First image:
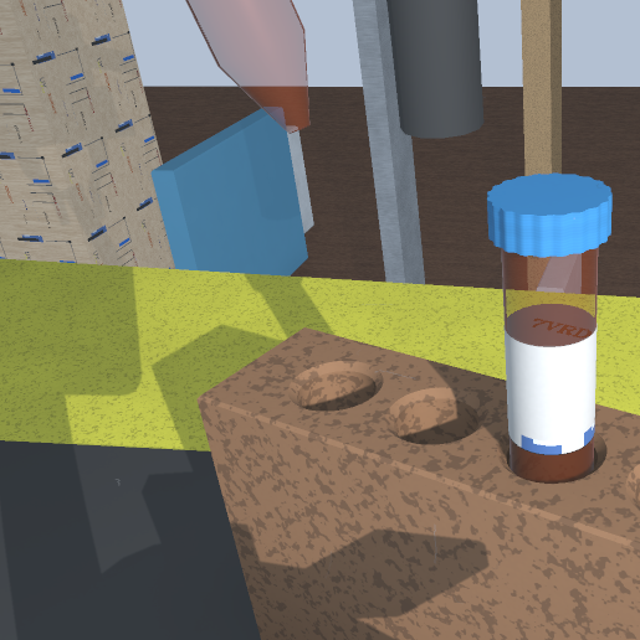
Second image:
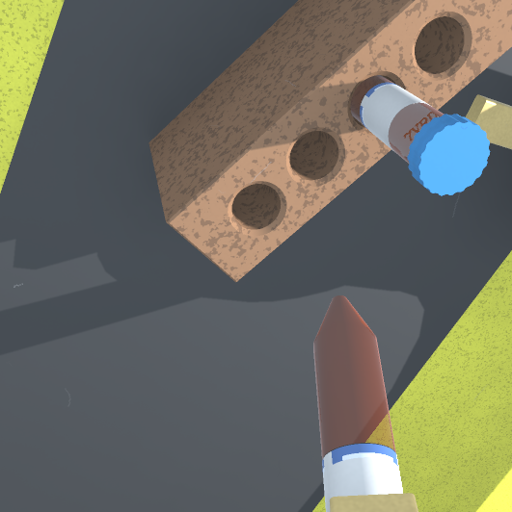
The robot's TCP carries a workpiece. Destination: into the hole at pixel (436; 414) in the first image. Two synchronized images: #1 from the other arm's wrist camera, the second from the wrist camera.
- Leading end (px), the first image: [299, 129]
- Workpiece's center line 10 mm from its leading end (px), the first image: [264, 54]
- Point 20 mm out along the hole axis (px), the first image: [425, 299]
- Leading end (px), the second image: [339, 300]
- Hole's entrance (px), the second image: [316, 157]
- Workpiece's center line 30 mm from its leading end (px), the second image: [356, 437]
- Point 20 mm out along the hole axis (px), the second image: [343, 189]
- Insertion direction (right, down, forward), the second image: [-0.25, -0.54, 0.80]
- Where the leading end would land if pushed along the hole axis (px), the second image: [282, 206]
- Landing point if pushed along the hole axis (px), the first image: [344, 405]
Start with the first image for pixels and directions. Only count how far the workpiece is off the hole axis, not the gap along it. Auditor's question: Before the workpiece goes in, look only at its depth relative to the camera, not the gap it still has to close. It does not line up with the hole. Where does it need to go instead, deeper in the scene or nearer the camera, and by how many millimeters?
Nearer the camera, 6 mm
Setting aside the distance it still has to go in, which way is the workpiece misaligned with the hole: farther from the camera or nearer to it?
Farther
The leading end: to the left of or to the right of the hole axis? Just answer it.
Left
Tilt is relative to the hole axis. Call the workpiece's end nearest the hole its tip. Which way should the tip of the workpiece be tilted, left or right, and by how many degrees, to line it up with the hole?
Left, 17.2 degrees
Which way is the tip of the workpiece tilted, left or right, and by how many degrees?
Right, 17.2 degrees
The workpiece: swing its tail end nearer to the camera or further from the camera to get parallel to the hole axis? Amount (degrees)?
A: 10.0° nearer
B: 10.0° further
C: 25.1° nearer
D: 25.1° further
A
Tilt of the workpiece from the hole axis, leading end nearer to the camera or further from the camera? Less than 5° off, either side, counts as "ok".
Nearer
